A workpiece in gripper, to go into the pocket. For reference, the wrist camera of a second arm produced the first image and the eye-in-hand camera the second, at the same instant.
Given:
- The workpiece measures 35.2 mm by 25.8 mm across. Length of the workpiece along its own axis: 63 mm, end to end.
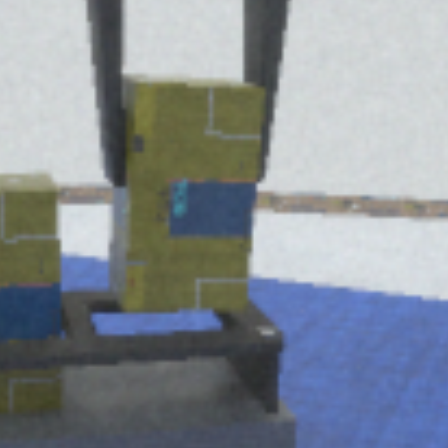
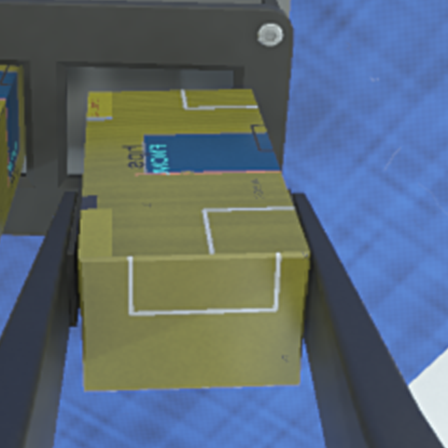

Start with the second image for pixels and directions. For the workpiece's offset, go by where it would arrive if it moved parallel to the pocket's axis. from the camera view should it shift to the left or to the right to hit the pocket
to the left
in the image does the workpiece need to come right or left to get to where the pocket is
left
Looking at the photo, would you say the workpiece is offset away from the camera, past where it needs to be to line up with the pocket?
Yes
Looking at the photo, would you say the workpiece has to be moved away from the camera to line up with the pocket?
No
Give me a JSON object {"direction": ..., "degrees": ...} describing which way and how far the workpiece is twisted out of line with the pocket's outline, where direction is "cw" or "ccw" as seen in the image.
{"direction": "ccw", "degrees": 2}
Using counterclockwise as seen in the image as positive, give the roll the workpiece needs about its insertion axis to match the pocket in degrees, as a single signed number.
-2
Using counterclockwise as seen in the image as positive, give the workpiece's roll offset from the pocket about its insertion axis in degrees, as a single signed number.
2
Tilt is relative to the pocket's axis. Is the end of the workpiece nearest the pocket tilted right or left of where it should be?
left
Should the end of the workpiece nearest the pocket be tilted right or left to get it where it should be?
right
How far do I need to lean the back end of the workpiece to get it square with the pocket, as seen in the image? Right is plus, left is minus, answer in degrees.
-3°
